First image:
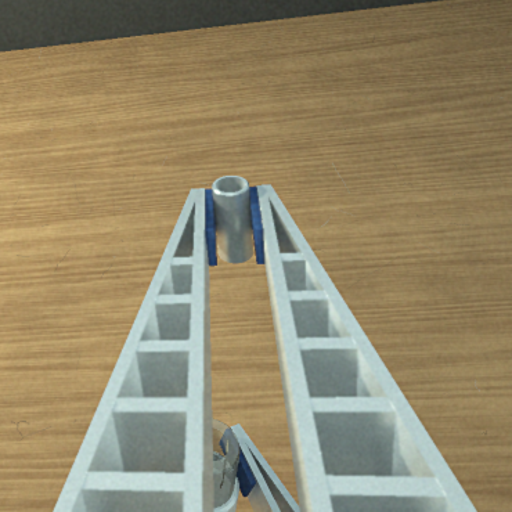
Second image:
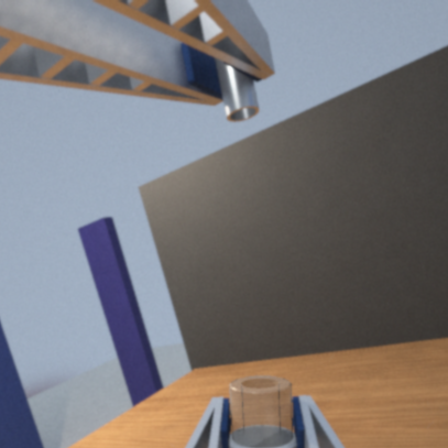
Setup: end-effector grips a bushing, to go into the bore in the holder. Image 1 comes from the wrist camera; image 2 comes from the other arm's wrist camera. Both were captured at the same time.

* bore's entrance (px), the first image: [210, 443]
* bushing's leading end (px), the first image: [235, 251]
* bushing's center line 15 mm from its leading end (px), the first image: [231, 196]
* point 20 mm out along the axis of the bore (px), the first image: [217, 392]
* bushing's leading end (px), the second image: [243, 114]
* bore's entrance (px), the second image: [260, 383]
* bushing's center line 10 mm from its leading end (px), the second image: [235, 73]
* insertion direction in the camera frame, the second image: [0.06, 0.99, 0.14]
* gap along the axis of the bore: 68.5 mm
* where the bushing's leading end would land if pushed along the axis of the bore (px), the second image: [254, 385]
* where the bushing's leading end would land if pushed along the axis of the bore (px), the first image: [209, 451]

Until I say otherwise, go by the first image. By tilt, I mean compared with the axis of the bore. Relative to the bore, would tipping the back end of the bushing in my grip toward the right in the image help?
Yes

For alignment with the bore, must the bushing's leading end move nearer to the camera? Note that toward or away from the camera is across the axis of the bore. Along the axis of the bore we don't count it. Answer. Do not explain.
no

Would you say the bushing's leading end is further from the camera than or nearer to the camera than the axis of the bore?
nearer

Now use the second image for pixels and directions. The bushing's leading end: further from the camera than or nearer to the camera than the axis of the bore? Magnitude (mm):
nearer, 2.0 mm

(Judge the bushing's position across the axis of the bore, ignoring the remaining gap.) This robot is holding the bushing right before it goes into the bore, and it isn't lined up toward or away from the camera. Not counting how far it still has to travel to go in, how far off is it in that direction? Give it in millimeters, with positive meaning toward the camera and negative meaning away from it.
+2.0 mm
